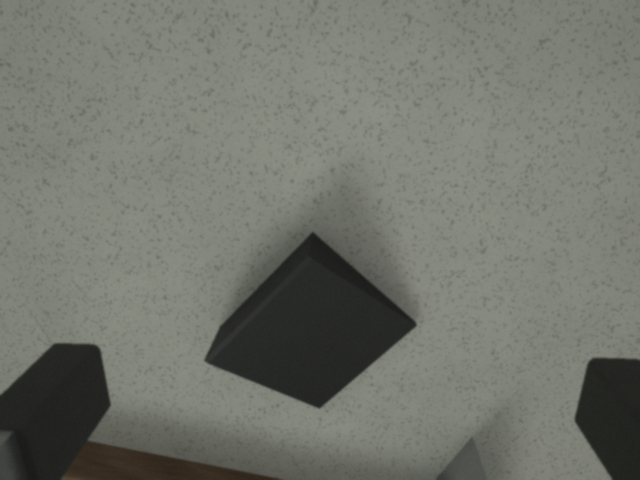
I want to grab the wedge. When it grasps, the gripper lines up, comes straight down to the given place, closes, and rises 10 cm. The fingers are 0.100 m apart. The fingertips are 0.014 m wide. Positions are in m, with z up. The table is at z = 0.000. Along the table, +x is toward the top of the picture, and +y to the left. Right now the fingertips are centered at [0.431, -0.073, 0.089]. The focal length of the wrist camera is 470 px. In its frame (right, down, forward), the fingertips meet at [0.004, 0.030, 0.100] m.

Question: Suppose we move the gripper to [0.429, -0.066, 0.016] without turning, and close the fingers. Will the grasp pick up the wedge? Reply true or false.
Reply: false

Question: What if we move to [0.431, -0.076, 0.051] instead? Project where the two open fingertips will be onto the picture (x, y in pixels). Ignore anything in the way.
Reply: [179, 295] and [527, 303]

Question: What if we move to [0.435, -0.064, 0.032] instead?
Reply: [161, 257] and [469, 263]
